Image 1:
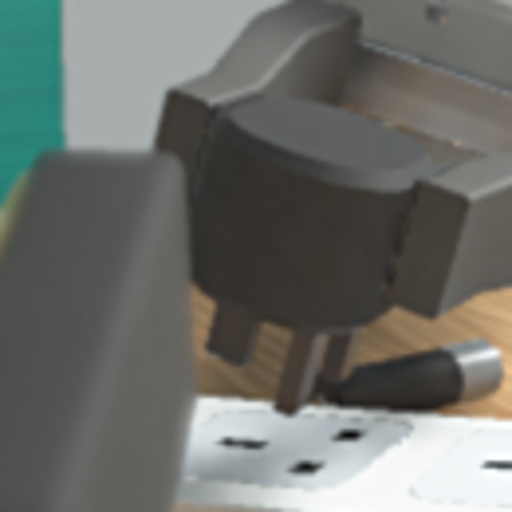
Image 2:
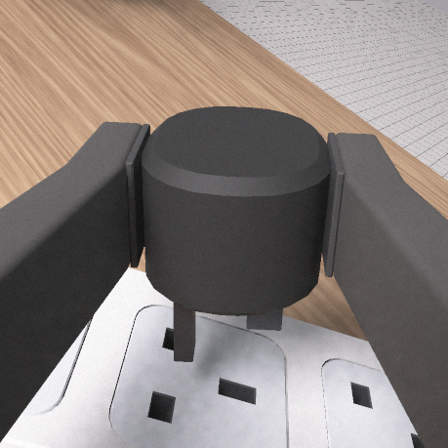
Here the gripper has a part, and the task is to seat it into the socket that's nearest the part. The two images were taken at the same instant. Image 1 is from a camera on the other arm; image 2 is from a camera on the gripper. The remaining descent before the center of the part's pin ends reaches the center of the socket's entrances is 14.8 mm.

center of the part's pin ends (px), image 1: (264, 374)
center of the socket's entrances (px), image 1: (279, 446)
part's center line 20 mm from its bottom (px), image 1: (291, 271)
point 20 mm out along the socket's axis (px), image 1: (276, 340)
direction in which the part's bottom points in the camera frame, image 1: [-0.27, 0.94, 0.20]
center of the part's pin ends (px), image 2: (231, 324)
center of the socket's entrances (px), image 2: (207, 382)
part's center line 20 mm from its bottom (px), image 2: (233, 250)
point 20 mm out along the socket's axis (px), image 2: (235, 320)
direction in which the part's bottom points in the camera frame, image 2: [-0.04, 0.88, 0.47]
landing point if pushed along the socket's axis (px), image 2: (211, 369)
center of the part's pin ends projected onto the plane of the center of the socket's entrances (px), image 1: (266, 453)
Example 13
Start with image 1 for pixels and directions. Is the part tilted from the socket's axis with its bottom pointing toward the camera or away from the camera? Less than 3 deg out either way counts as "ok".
away
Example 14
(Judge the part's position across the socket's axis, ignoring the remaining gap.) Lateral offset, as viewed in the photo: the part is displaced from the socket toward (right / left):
Left
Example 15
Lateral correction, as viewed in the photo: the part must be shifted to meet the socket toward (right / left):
Right
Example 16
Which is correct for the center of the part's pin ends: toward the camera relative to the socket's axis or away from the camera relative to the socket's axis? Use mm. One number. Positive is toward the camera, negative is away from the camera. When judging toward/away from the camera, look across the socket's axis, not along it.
4
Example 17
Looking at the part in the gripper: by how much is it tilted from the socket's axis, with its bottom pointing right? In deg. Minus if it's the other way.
-15
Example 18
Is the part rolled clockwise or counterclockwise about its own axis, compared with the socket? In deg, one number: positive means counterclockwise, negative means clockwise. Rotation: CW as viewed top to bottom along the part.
0
